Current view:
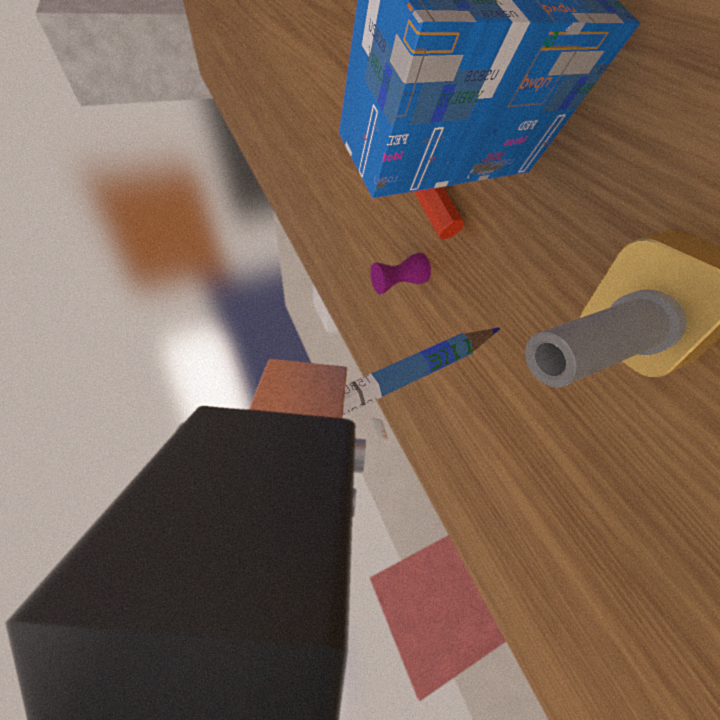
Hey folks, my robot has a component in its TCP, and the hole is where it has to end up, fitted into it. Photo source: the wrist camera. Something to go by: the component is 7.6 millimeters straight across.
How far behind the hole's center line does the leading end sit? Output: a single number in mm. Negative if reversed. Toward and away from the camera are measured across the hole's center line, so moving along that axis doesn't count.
10
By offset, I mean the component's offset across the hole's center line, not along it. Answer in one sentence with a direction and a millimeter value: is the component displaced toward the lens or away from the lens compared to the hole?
It is displaced 10 mm away from the lens.
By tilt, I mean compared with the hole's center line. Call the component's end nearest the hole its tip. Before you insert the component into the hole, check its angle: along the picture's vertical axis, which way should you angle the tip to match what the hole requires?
Down
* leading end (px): [499, 328]
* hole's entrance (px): [547, 360]
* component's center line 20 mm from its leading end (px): [447, 352]
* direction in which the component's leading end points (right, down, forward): [0.87, -0.37, 0.32]
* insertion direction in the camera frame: [0.91, -0.29, 0.30]
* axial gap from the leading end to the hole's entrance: 2 mm
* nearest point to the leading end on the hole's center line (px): [541, 362]
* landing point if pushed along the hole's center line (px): [504, 326]
